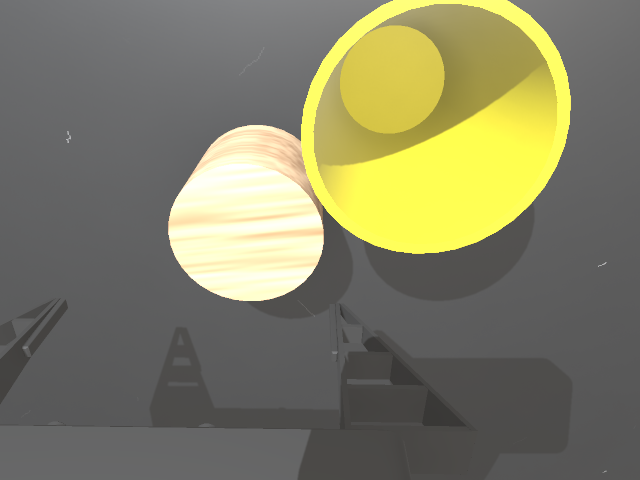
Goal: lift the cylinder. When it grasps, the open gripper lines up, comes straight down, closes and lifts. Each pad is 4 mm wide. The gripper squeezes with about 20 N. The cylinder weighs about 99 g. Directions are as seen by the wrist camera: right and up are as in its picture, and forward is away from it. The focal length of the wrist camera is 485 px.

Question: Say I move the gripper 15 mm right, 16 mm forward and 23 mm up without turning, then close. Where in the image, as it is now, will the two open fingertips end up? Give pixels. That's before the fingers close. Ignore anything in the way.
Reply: (127, 240) and (367, 245)

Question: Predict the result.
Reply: The fingers miss it, and close on air.
